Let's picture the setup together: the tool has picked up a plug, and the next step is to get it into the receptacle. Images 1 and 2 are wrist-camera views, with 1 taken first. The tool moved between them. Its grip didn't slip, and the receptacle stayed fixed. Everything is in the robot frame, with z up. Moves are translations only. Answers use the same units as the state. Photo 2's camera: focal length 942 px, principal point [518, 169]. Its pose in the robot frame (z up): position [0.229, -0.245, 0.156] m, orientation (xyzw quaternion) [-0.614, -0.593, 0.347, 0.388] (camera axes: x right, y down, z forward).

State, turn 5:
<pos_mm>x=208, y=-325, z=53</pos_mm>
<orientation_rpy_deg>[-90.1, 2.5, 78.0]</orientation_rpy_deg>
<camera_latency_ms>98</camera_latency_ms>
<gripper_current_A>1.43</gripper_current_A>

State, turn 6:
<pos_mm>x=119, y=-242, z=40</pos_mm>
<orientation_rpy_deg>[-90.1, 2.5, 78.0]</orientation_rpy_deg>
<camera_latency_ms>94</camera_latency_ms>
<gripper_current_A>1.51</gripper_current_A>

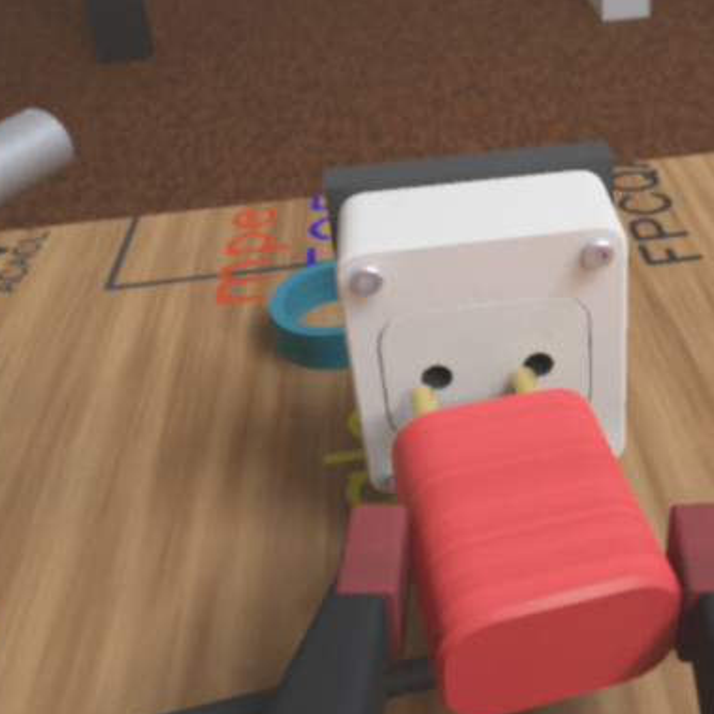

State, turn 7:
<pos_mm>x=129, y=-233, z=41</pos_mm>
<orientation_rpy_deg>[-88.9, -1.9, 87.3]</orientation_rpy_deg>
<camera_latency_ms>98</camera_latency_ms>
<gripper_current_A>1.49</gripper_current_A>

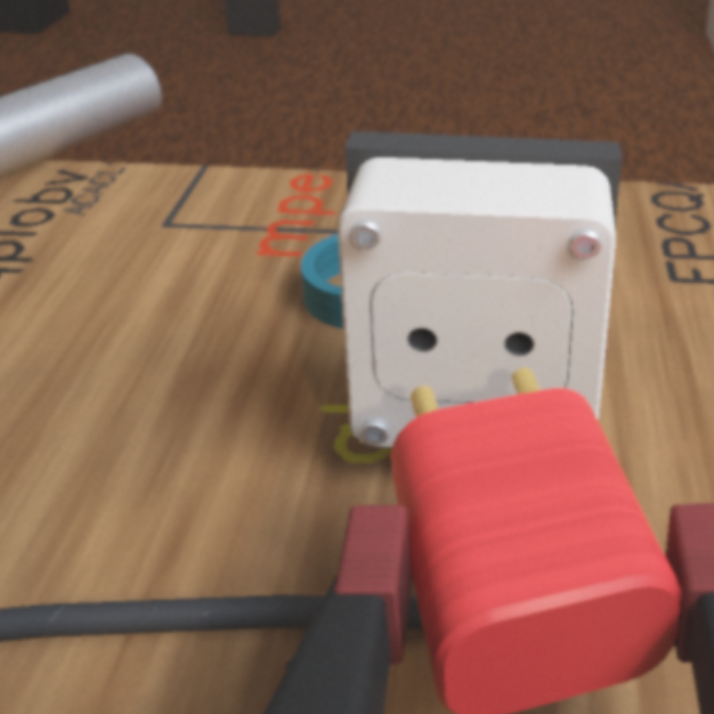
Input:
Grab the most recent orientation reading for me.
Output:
[-88.9, -1.9, 87.3]
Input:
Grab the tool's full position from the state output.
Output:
x=129, y=-233, z=41
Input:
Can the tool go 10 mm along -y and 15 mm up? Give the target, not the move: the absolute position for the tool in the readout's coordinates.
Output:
x=129, y=-243, z=56
